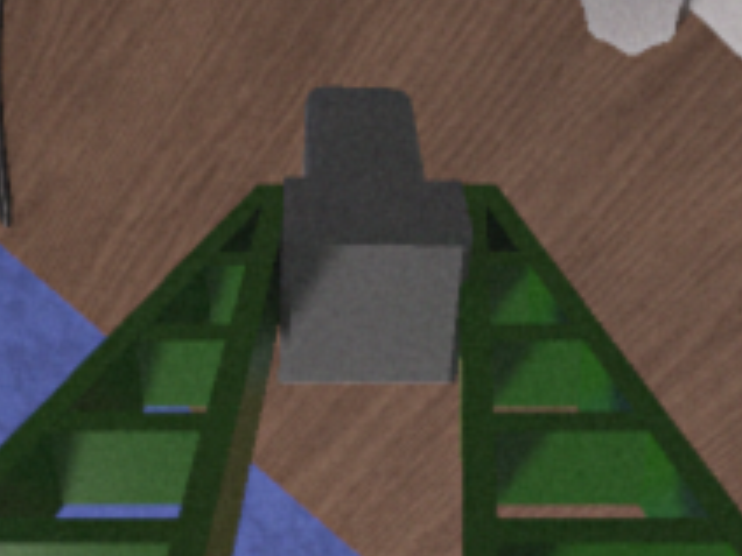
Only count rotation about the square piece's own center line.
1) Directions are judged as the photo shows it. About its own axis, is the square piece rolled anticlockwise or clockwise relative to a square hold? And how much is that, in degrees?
clockwise, 5°
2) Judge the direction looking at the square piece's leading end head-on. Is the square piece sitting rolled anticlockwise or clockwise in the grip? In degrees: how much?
anticlockwise, 5°
